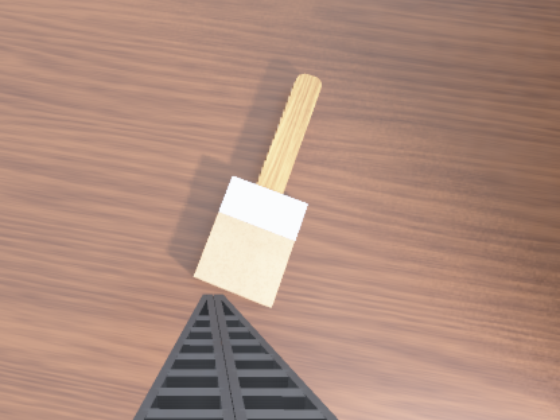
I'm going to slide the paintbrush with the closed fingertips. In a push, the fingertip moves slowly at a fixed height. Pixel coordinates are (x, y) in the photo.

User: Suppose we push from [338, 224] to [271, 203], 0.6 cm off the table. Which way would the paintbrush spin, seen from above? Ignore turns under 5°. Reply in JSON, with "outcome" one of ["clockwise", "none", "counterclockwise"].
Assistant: {"outcome": "none"}
